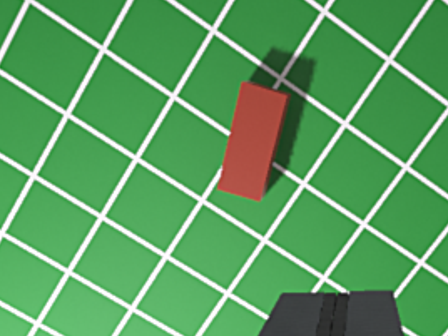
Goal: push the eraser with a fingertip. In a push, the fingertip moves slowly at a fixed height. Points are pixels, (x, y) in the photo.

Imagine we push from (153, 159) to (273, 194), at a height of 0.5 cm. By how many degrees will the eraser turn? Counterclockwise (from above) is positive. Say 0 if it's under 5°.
56
